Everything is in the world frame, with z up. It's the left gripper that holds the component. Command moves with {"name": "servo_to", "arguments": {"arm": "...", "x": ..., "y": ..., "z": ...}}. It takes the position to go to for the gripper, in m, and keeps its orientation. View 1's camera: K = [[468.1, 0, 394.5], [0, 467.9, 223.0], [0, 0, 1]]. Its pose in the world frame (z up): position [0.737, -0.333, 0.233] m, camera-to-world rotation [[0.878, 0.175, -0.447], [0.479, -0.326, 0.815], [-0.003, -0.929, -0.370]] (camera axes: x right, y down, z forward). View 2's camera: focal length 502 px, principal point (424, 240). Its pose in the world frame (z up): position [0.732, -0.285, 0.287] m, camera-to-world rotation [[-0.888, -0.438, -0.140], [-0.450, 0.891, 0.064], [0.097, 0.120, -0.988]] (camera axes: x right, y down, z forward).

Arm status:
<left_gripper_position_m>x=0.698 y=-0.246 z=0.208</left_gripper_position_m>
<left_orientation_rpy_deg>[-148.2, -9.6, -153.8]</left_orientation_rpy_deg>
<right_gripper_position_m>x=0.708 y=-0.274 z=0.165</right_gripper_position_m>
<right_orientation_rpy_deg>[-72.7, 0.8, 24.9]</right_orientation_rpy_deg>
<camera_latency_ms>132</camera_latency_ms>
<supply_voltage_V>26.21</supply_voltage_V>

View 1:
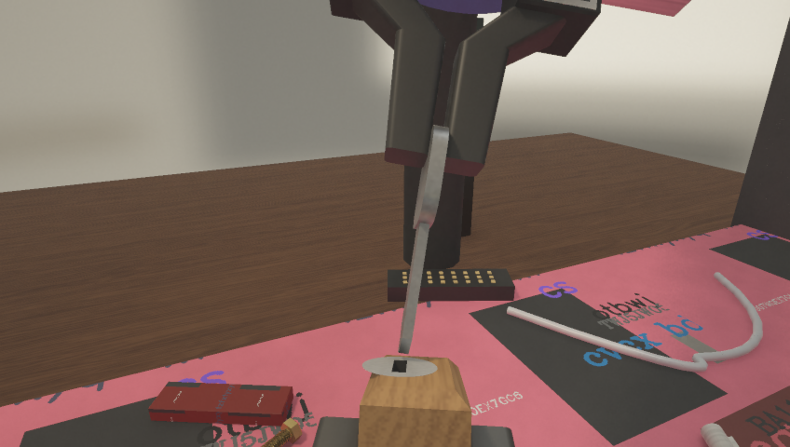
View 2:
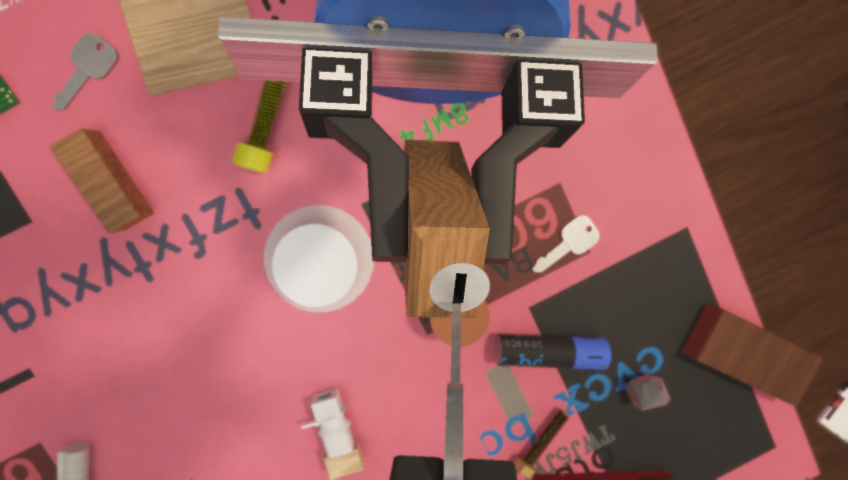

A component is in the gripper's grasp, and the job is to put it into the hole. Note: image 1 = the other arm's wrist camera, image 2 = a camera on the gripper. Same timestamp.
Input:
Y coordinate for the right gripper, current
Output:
-0.274

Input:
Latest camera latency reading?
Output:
132 ms
